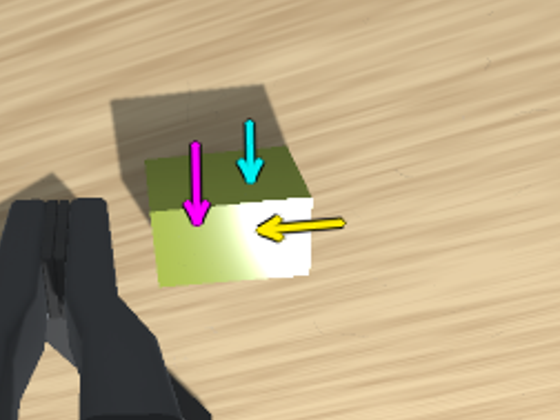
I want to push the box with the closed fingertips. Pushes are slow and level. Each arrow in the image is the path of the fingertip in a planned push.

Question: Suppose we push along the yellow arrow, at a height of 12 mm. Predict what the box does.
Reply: It slides, and turns clockwise by about 20° (seen from above).

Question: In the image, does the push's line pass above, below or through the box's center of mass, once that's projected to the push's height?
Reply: Below it

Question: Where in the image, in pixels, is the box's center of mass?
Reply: (224, 215)

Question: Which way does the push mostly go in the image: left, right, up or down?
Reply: left

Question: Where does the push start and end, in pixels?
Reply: From (341, 222) to (261, 230)
